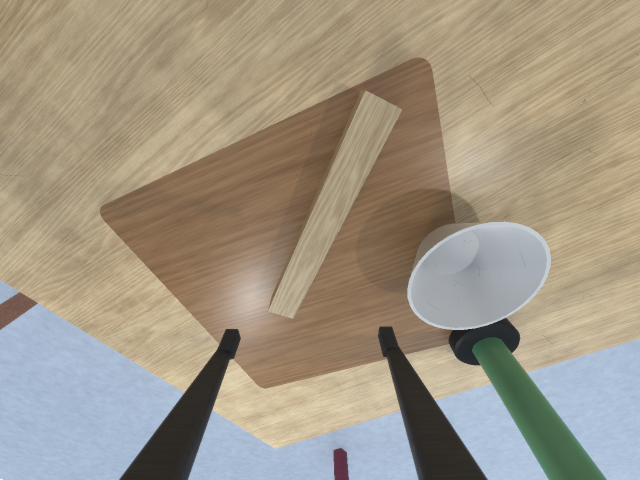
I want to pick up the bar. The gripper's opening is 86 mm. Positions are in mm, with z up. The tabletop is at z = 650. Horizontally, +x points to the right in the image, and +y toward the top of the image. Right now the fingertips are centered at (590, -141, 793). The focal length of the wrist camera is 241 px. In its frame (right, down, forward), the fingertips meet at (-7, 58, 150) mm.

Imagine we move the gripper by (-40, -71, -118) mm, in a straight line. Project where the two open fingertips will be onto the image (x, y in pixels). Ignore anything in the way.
(245, 292) and (316, 291)

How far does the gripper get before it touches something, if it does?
All the way
